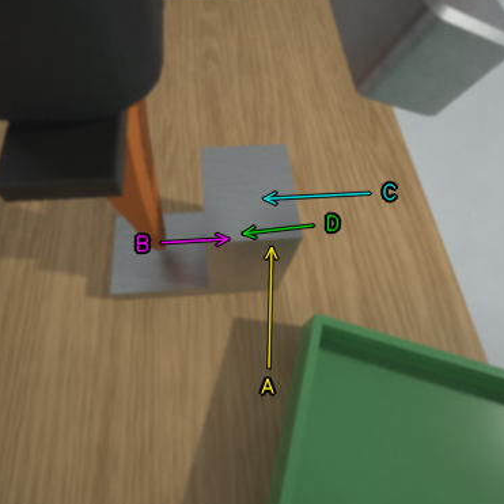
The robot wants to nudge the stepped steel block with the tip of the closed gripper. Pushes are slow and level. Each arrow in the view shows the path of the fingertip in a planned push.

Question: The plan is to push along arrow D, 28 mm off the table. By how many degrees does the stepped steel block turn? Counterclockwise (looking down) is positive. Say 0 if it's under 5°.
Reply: 0
